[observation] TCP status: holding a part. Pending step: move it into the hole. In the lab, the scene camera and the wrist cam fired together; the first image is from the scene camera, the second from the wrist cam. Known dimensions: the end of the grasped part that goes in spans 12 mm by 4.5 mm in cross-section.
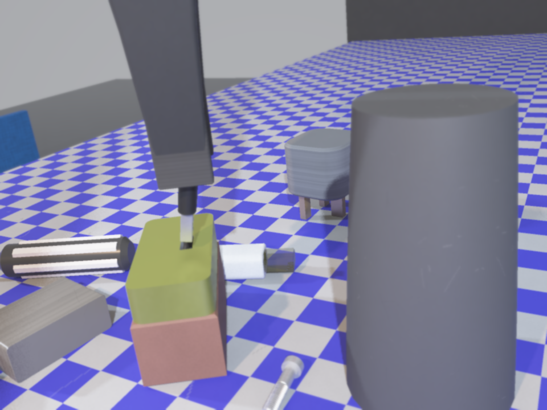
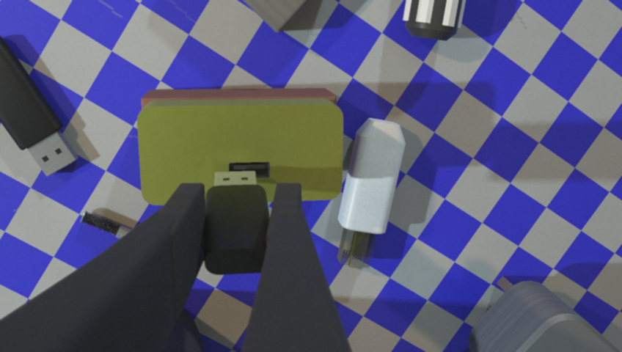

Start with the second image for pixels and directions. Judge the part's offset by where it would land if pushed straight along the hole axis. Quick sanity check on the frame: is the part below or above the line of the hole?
Below

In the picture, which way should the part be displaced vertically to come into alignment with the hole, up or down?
Up

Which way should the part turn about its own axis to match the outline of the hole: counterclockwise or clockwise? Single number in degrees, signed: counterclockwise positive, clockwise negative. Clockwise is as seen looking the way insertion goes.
0

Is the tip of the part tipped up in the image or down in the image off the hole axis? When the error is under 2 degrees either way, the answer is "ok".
up

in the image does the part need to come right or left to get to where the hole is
right

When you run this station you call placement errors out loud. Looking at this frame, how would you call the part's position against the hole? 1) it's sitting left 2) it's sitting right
1
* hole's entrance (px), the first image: [186, 242]
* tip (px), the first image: [187, 235]
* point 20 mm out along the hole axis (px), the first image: [179, 196]
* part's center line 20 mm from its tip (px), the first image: [188, 187]
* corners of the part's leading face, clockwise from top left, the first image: [182, 229], [193, 229], [192, 242], [180, 241]
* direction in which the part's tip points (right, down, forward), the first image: [-0.08, 0.93, 0.36]
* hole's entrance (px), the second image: [249, 170]
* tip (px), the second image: [235, 178]
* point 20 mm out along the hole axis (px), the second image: [252, 186]
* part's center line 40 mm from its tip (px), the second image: [238, 244]
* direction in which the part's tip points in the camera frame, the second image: [-0.13, -0.40, 0.91]
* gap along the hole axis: 5.0 mm
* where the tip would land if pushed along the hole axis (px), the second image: [235, 174]
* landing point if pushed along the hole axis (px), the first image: [189, 247]

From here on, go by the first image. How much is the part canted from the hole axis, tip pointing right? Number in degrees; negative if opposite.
-10

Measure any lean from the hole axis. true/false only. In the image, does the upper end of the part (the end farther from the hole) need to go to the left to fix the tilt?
true
